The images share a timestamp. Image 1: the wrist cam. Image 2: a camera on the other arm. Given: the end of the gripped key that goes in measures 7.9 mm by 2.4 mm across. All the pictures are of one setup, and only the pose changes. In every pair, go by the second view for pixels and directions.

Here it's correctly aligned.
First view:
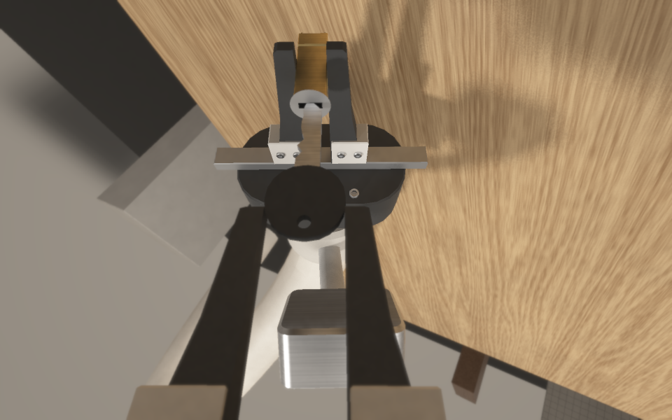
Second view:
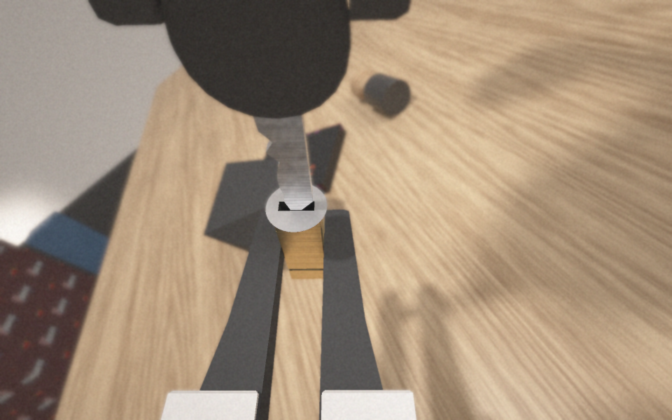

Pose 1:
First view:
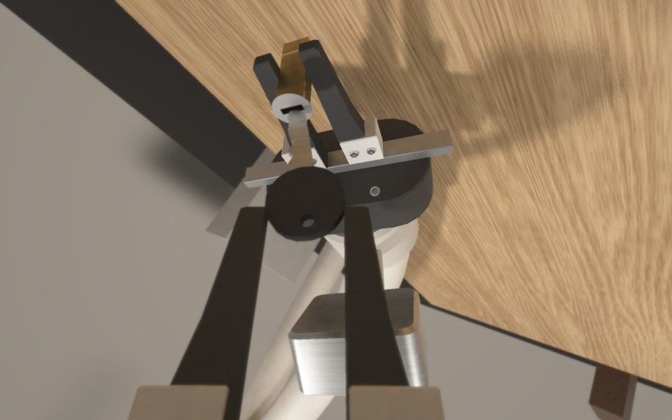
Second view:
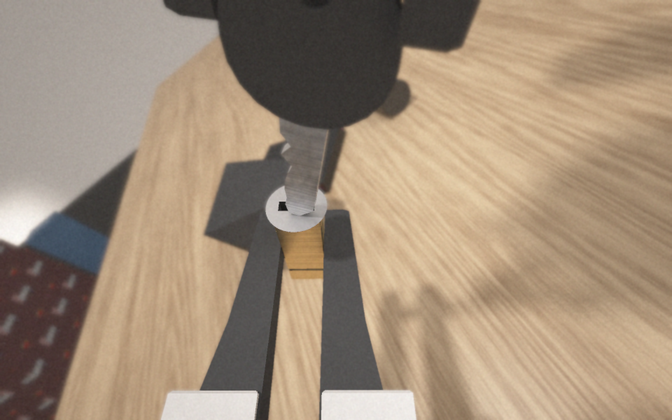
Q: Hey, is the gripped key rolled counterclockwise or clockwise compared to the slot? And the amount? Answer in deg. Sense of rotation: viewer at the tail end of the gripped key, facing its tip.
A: 11.0° clockwise
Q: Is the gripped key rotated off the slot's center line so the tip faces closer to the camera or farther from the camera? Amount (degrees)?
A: 3.2° farther
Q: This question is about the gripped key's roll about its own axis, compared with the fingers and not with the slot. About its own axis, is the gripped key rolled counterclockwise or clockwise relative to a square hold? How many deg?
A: 6.3° counterclockwise
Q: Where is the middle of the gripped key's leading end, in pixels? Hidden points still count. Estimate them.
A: [295, 210]
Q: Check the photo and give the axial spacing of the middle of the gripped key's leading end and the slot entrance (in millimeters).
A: 0.4
